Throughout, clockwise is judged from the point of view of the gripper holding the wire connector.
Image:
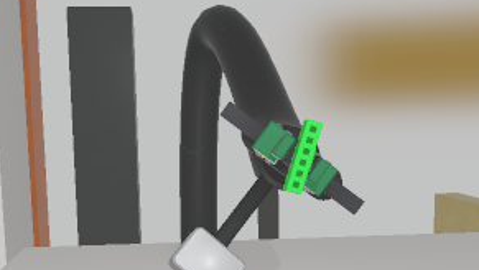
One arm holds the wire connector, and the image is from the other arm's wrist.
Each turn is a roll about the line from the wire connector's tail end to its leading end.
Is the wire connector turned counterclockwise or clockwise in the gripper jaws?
clockwise
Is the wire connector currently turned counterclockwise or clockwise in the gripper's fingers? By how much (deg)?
20 degrees clockwise
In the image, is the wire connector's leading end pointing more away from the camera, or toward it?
toward
